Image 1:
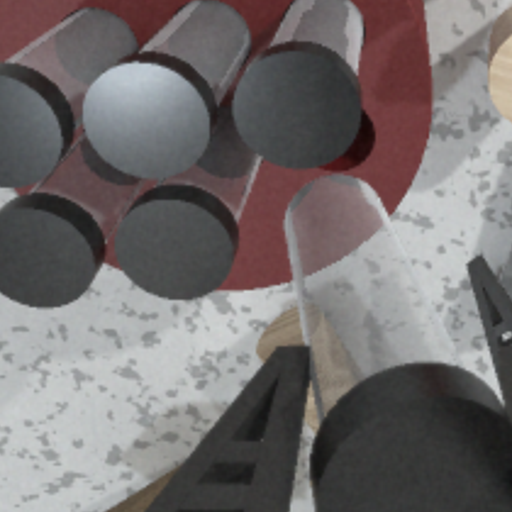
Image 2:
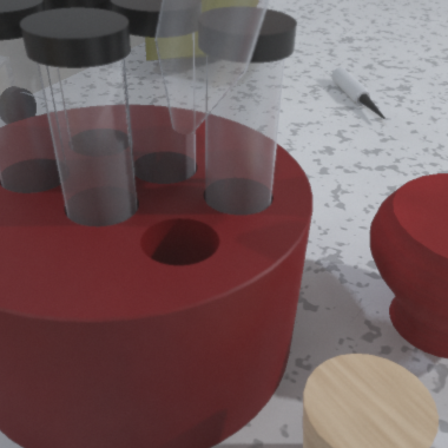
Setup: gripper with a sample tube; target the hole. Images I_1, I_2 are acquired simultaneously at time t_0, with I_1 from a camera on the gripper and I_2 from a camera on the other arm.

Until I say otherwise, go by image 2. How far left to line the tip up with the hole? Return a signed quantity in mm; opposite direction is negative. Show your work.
Tip at [183, 128], hole at [180, 240]
Gap along the axis ≈ 30.0 mm
Pushed straight in, it lands at [185, 237]
Its miss has a component of 5.6 px right
Scale that way ≈ 3.88 px/mm
Offset = 5.6 / 3.88 = 1.4 mm
=> 1.4
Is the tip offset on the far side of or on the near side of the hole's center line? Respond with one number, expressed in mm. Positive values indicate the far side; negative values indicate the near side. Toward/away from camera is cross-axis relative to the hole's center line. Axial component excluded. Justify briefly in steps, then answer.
Image 2: tip at [183, 128], hole at [180, 240]
Image 1: tip at [323, 188], hole at [334, 135]
Let g be the gap along the axis, d the offset away from image 2's camera, and s the offset to the right in image 2
s ≈ 1.5 mm
In image 2 it looks 24.9 mm out along the axis: 0.8 g + 0.6 d = 24.9
In image 1 it looks 11.3 mm out along the axis: 0.44 g - 0.52 d - 0.73 s = 11.3
Solving: g = 30.0 mm, d = 1.5 mm
=> 1.5
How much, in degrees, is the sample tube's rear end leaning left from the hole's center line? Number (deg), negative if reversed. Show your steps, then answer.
Tip at [183, 128]
20 mm back along its center line: [205, 39]
If it were straight, that would be at [180, 33]
The difference has a component of 24.9 px right
At about 5.06 px/mm, that's 24.9 / 5.06 = 4.9 mm
Its rear end leans asin(4.9 / 20) = 14° that way, so its tip points left
=> -14
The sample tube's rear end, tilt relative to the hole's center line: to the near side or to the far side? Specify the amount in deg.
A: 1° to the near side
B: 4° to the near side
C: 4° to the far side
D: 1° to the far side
B
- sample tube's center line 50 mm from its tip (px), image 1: [365, 313]
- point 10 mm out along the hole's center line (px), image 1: [331, 153]
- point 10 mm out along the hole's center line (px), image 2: [179, 207]
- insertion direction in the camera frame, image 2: [-0.04, 0.75, 0.66]
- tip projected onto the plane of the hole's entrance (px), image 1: [335, 128]
